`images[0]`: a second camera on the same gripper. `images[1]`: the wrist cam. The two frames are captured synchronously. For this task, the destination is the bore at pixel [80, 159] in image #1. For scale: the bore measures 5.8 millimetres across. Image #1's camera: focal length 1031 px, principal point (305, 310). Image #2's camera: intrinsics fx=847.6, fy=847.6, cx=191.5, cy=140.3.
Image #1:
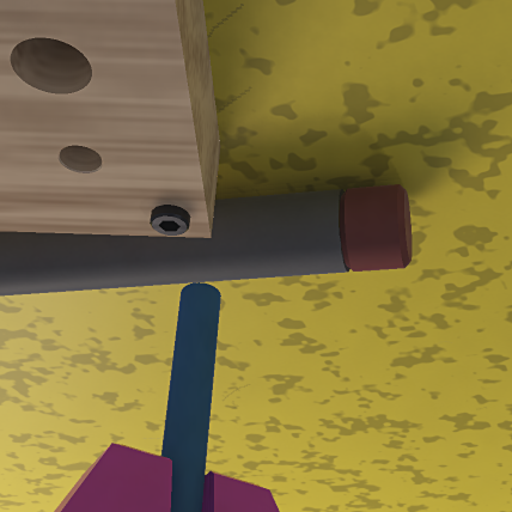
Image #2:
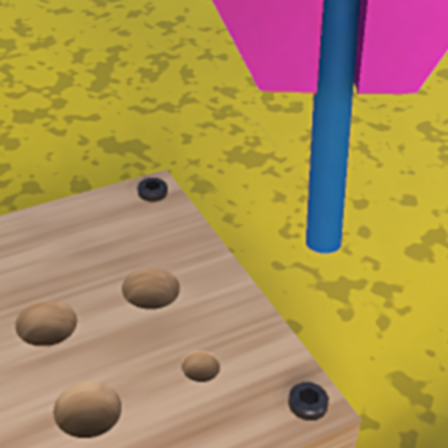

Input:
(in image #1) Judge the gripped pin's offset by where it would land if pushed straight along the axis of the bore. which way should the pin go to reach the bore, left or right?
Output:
left
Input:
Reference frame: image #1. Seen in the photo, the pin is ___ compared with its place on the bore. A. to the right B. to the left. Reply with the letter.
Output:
A
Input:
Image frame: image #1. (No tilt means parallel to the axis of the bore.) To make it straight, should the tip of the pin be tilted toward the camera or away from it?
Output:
The tip should be tilted 8° toward the camera.
